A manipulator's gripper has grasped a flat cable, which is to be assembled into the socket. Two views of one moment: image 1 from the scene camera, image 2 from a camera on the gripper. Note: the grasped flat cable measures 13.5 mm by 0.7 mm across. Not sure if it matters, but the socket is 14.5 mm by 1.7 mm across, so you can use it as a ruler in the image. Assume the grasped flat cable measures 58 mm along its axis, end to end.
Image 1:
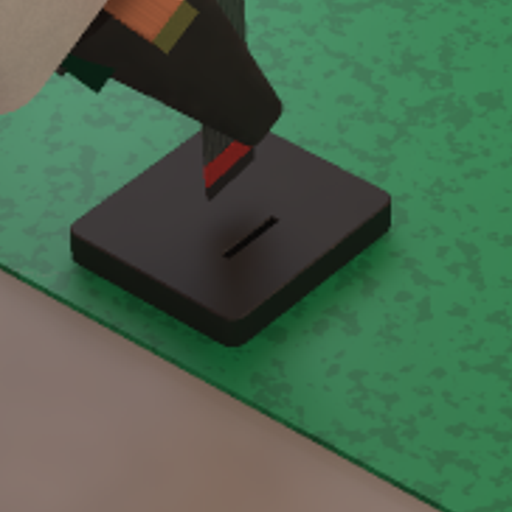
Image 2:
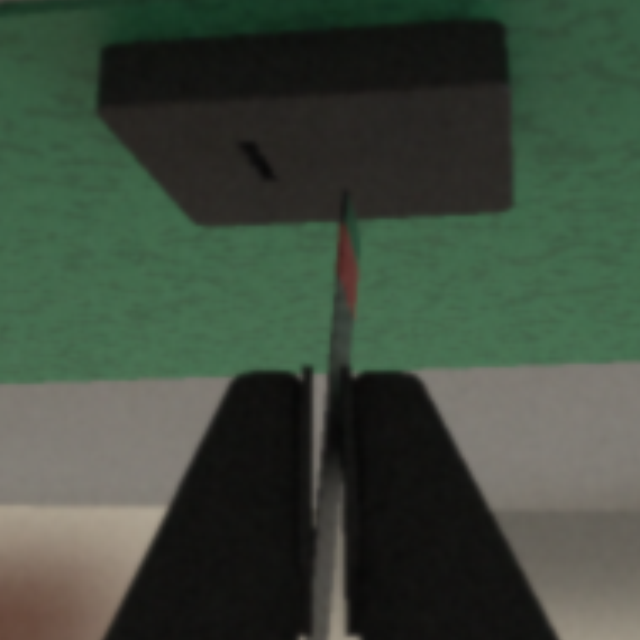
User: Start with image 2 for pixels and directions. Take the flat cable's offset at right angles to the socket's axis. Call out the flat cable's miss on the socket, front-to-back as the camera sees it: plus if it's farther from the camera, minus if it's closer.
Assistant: +4.6 mm
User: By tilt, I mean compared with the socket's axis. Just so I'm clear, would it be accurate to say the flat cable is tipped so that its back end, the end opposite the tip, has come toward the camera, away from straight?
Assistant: Yes
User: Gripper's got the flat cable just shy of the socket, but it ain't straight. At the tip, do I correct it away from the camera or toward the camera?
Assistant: Toward
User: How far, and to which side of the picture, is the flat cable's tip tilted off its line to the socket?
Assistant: 6° to the right
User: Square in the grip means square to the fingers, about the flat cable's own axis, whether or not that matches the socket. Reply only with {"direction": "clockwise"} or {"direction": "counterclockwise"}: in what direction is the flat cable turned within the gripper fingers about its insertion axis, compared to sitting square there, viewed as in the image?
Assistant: {"direction": "counterclockwise"}
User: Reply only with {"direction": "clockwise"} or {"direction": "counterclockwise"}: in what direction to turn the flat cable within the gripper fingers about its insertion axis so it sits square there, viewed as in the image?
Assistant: {"direction": "clockwise"}
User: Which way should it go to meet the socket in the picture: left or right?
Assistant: Left
